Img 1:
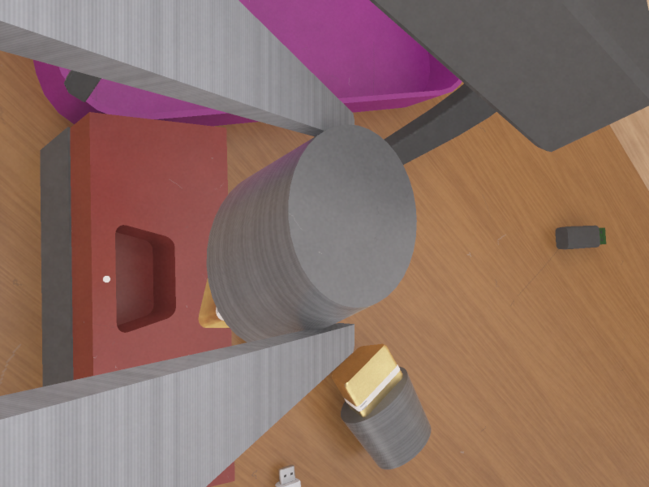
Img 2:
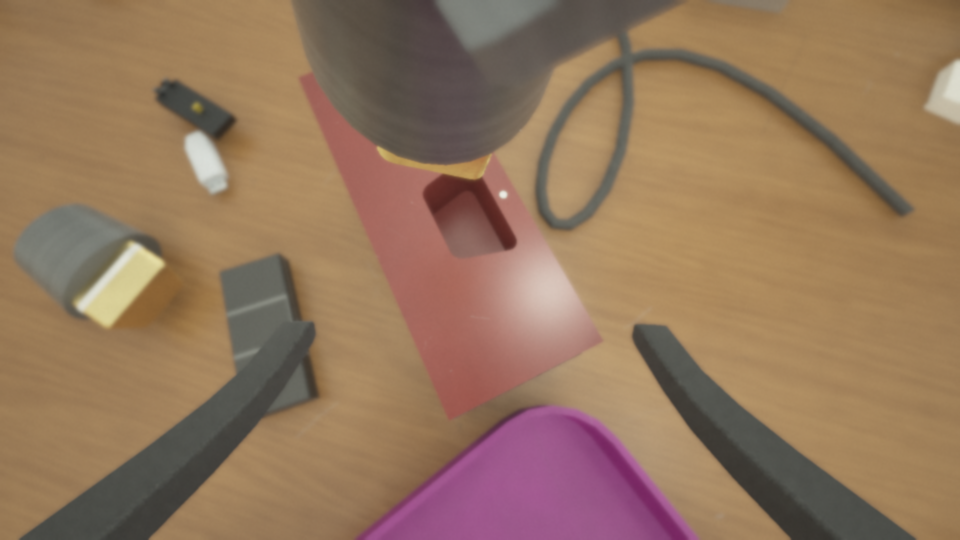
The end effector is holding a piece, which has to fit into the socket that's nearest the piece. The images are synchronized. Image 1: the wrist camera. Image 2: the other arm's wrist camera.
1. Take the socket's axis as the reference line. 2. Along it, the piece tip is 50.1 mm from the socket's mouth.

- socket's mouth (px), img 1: [146, 277]
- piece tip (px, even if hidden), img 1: [241, 275]
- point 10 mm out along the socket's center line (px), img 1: [158, 277]
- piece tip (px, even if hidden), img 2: [425, 97]
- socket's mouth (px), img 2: [465, 211]
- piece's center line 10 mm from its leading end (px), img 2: [428, 58]
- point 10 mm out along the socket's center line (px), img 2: [465, 194]
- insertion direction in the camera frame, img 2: [0.00, 0.30, 0.95]
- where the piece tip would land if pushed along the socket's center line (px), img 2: [445, 220]
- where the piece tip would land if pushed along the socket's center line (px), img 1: [166, 276]
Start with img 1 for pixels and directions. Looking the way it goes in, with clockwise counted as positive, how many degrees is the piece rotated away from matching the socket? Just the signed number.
+19
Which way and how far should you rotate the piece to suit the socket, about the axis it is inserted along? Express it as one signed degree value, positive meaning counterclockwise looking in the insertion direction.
+19°
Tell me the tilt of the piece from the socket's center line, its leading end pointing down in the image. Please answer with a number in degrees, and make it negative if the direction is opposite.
12
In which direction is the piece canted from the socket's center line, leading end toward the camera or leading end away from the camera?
away
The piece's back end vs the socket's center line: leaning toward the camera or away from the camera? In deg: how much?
4° toward
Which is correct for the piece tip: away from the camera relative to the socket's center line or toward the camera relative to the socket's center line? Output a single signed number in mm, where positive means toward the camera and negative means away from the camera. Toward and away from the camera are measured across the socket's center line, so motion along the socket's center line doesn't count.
-7
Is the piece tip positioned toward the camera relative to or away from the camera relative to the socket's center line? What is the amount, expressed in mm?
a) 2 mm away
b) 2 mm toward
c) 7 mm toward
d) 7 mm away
d
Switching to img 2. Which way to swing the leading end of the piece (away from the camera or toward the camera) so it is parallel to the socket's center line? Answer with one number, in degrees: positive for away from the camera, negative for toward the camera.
-10
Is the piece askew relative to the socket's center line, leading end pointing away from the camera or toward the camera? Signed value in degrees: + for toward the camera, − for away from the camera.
-10
